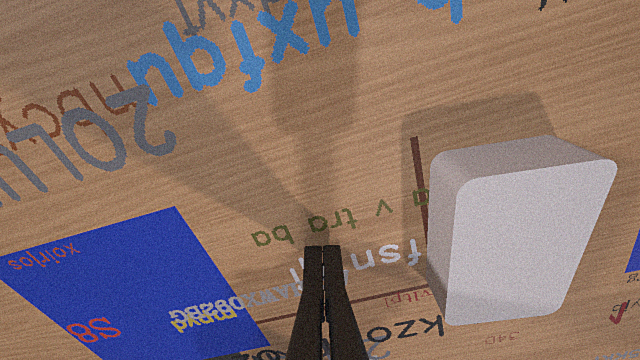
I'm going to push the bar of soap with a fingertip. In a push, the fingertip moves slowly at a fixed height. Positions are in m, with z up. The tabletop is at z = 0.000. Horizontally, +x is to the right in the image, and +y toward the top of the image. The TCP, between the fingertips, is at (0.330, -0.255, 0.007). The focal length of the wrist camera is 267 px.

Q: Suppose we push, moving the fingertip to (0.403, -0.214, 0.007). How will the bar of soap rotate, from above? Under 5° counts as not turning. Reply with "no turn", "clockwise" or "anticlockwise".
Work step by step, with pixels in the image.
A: The push goes from (322, 256) to (492, 183).
In the image, it goes mostly right.
The center of mass is at (498, 238). Projected to the push's height, it's at (491, 231).
The push's line passes above the center of mass.
Pushing right, above the center of mass, turns it clockwise.
Answer: clockwise
